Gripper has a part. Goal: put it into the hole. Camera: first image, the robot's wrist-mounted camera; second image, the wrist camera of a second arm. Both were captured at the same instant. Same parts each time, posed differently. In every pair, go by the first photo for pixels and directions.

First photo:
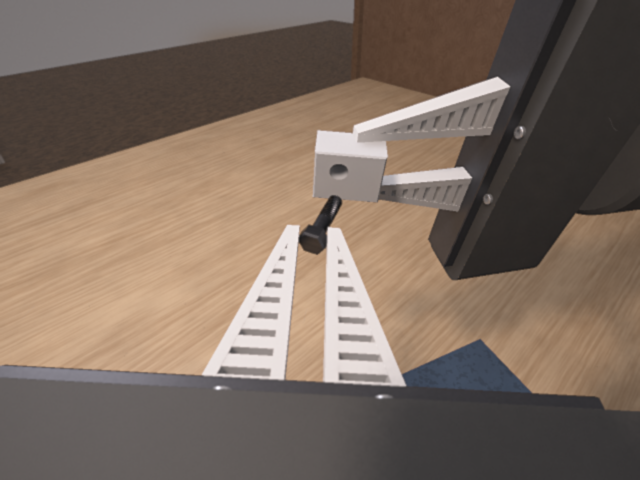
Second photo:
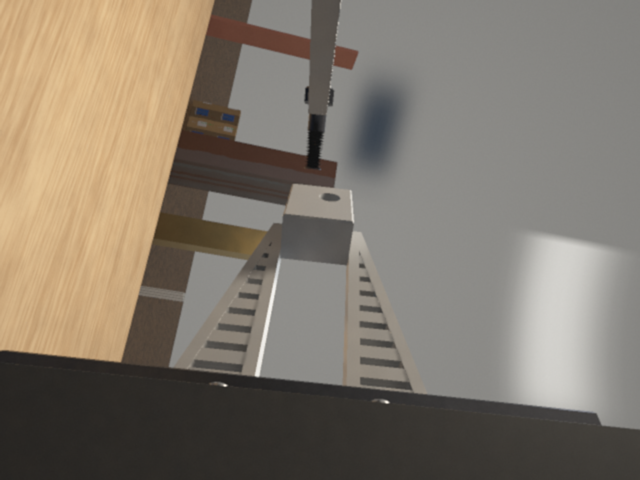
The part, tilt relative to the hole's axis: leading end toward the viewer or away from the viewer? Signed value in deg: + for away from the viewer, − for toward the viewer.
0.5
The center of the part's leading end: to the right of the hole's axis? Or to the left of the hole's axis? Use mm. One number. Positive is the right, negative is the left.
-0.7
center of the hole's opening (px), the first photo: (338, 171)

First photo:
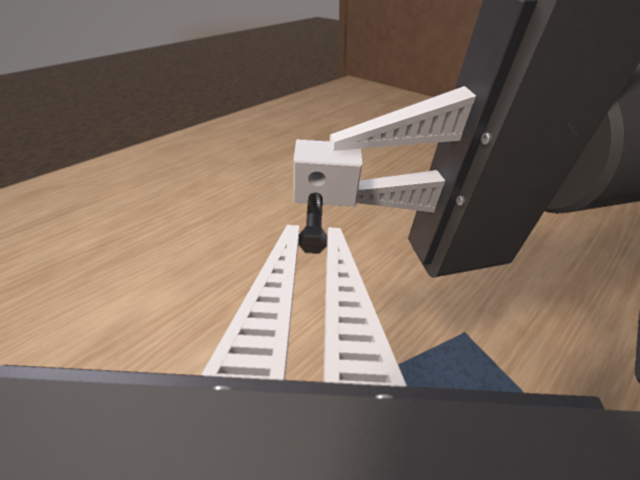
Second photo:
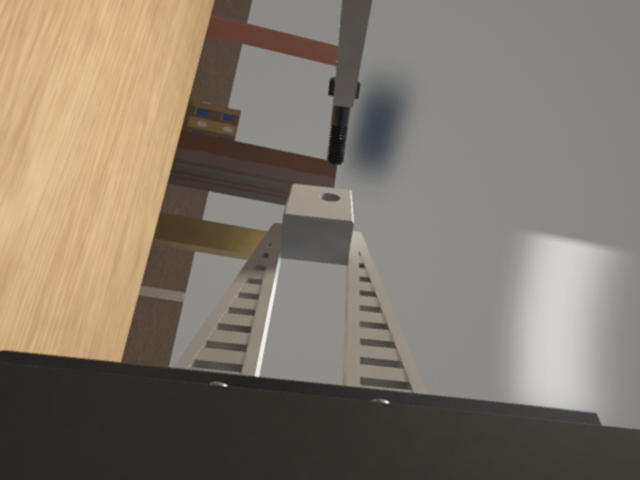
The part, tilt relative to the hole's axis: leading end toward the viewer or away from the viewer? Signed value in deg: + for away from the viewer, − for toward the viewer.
0.0
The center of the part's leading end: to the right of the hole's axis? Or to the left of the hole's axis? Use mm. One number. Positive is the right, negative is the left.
-0.2
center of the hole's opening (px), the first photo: (316, 178)

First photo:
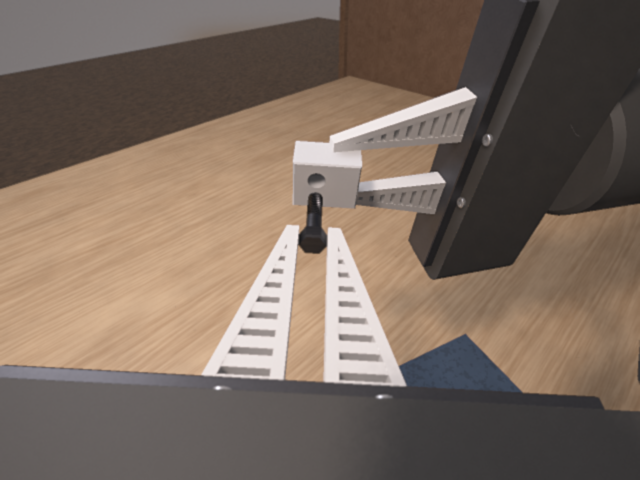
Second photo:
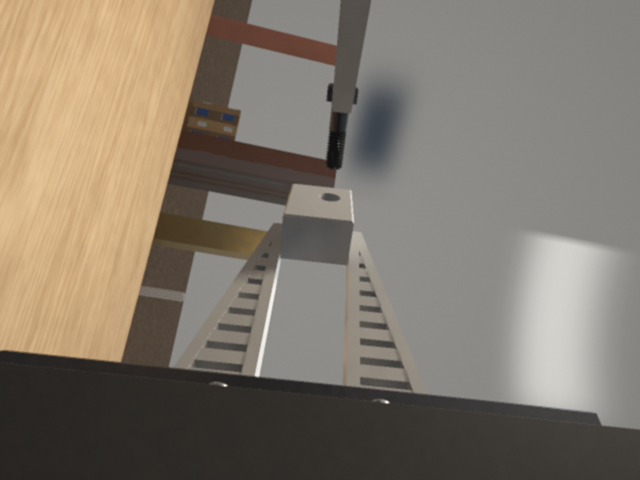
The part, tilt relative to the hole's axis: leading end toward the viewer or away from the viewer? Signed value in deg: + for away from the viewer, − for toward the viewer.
0.0
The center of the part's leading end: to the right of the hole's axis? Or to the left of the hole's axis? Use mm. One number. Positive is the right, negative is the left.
0.0
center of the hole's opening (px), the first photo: (316, 180)

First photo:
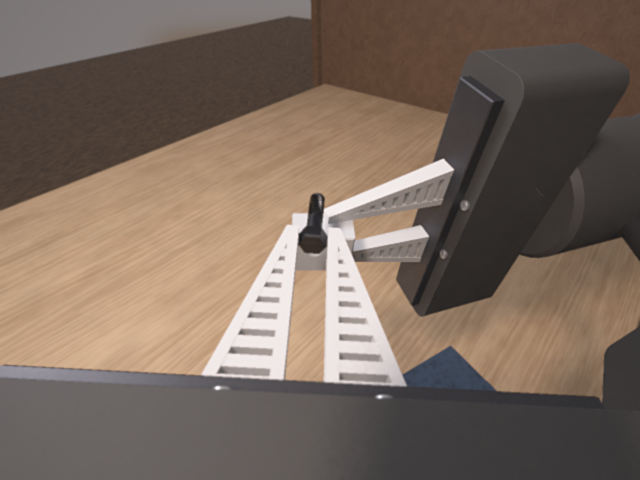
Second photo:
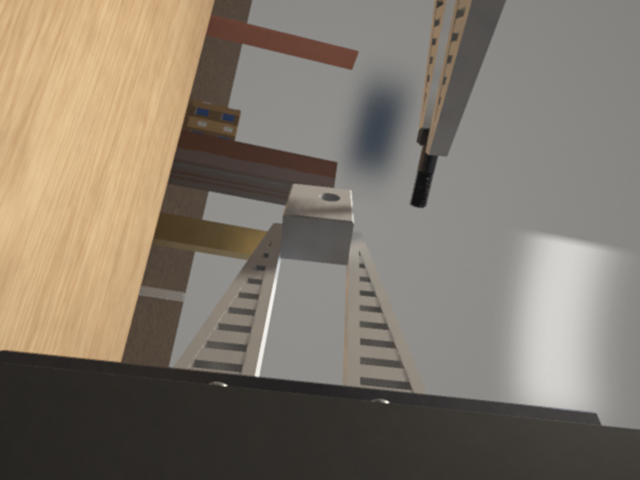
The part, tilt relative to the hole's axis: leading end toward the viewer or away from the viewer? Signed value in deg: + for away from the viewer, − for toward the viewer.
1.4
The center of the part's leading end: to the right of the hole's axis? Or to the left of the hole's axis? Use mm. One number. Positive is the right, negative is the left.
2.4
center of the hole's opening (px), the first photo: (314, 251)

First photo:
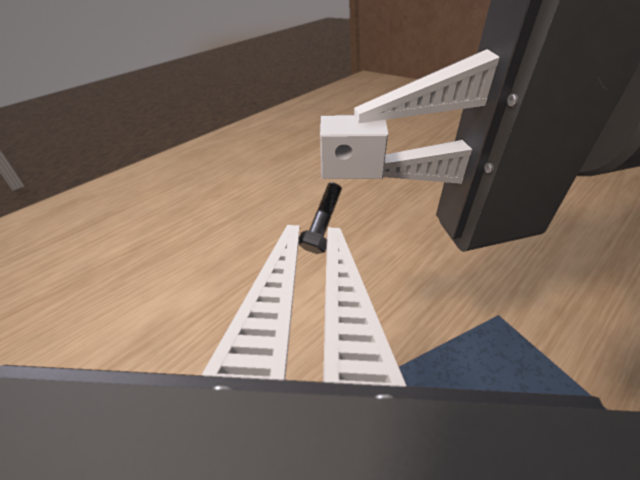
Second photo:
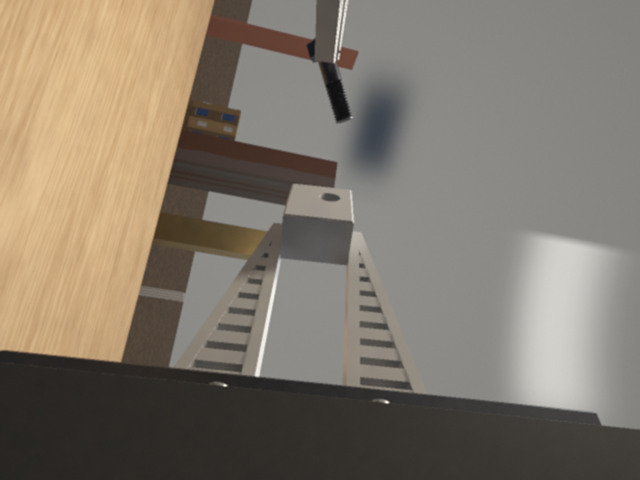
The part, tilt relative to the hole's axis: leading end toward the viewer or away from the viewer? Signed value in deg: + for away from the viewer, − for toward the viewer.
-24.5
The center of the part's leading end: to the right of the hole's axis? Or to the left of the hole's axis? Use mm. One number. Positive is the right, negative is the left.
-3.6
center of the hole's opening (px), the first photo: (343, 152)

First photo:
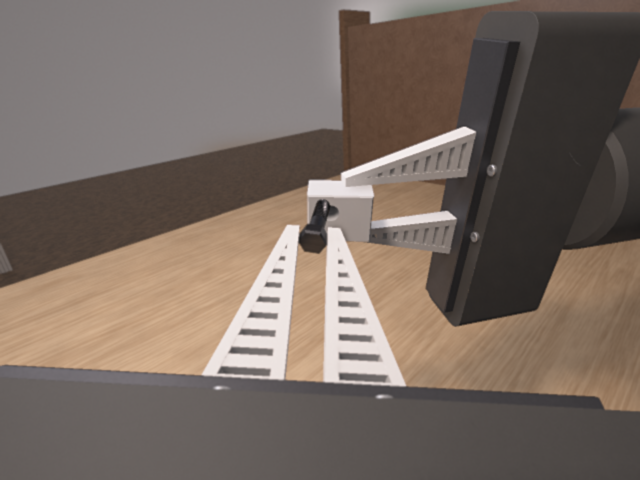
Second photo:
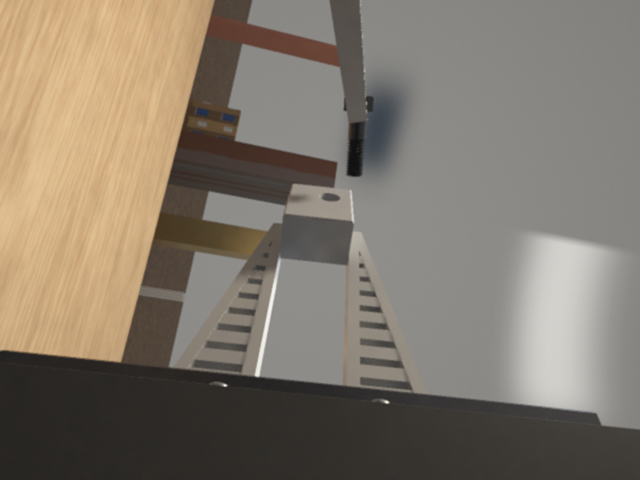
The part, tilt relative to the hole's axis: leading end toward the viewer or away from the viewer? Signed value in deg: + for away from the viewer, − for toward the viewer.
-4.5
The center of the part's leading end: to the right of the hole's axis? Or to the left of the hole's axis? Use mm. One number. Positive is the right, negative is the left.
-3.1
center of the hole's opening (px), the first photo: (330, 213)
